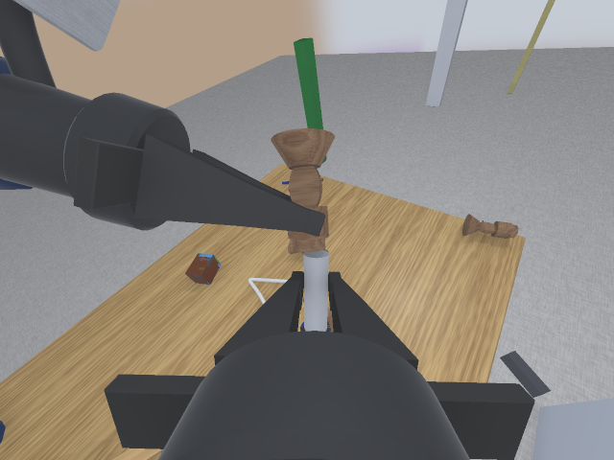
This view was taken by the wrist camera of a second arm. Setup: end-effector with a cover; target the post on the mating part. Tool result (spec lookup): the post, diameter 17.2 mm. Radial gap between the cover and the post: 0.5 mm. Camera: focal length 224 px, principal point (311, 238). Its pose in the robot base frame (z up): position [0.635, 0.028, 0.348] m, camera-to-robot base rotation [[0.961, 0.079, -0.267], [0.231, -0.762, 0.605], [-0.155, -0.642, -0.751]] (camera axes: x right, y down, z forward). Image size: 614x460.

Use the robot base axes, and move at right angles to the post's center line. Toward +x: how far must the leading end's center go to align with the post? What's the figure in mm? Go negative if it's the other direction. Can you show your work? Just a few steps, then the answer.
Move to the right ≈ 4.7 mm, along [0.96, 0.22, -0.15]
Move away from the viewer ≈ -0.1 mm, along [-0.27, 0.80, -0.54]
x: 4.7 × 0.96 + -0.1 × -0.27 = 4.5 mm
Answer: 4.5
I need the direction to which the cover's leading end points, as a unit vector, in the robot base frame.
[0.09, -0.66, -0.75]
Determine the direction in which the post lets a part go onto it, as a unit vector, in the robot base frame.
[0.00, -0.56, -0.83]
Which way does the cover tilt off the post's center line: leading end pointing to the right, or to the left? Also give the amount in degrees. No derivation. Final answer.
right, 3°
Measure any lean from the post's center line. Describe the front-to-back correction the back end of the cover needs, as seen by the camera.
Leaning toward the camera
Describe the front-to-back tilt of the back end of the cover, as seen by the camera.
Leaning away from the camera
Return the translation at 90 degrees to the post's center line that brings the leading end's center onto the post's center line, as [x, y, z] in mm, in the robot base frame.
[4.6, 1.0, -0.7]
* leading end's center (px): (309, 248)
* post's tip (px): (316, 253)
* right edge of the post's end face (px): (328, 253)
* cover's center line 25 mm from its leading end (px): (307, 211)
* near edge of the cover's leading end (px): (308, 252)
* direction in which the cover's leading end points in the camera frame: [0.06, 0.99, 0.14]
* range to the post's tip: 15.2 cm
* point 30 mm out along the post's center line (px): (316, 209)
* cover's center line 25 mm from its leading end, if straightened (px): (309, 212)
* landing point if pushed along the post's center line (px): (309, 253)
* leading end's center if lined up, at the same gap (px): (316, 248)
